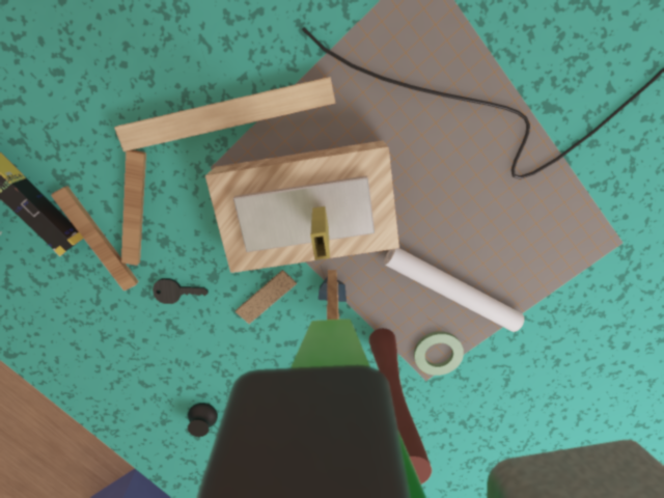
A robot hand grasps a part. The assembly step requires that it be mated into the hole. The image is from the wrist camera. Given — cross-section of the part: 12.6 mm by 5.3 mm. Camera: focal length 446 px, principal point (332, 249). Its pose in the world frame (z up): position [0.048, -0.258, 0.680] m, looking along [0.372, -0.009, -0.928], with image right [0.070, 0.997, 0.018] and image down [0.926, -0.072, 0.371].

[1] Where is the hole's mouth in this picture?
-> (320, 246)
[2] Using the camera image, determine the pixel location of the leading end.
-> (332, 278)
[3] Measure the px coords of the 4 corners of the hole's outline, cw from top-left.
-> (313, 237), (323, 235), (326, 255), (317, 257)
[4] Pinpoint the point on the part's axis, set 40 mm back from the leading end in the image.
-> (332, 311)
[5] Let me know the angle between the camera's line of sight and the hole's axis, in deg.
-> 21°
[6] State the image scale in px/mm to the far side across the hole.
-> 1.6
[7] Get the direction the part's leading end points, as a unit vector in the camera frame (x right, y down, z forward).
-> [0.00, -0.36, 0.93]
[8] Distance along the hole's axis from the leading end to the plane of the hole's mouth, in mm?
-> 1.7 mm
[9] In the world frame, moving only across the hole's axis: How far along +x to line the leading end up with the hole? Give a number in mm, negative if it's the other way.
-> -20.6
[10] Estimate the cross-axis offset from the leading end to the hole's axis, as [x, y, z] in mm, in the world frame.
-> [-20.6, -6.0, 0.0]
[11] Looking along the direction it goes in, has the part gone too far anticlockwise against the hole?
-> No
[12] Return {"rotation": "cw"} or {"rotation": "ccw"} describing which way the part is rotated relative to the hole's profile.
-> {"rotation": "cw"}
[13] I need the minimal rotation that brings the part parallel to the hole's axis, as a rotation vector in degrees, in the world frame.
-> [-1, 1, 0]
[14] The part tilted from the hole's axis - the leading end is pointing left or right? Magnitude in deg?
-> Right, 1°
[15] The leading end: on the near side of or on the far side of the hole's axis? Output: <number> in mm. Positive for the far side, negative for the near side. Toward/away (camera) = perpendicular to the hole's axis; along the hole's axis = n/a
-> 20.2
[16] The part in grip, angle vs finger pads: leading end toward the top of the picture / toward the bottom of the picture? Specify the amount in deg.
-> 0°
